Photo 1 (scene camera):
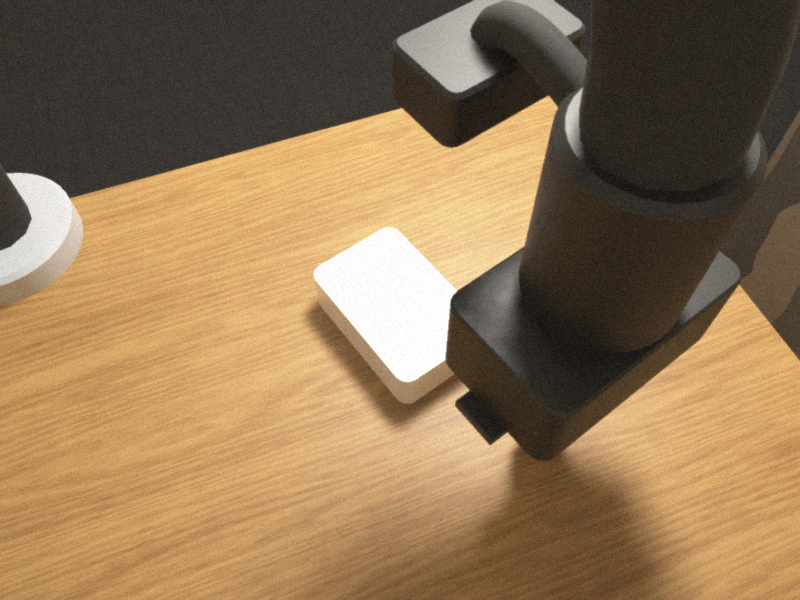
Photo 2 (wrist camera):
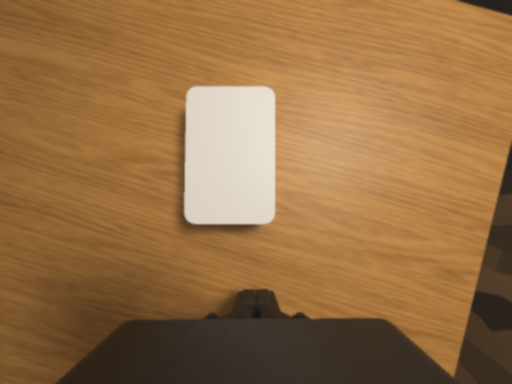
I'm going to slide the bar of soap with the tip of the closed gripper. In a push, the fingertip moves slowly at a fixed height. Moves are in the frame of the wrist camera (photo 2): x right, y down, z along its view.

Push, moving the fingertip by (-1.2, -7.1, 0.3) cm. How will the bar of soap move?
It slides along with almost no turn.
